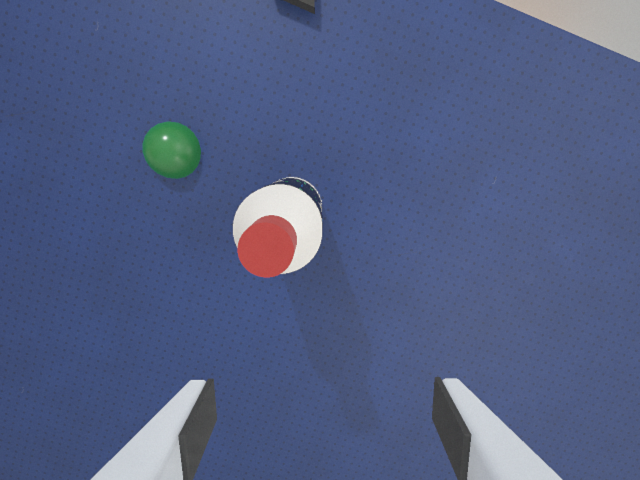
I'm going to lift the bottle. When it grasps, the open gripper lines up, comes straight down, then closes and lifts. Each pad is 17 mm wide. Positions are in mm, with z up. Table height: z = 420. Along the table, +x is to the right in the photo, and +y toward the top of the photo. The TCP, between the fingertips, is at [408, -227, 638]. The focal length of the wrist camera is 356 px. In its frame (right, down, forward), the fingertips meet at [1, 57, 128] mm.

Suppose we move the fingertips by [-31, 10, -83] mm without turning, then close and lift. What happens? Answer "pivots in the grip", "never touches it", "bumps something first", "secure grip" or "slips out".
never touches it
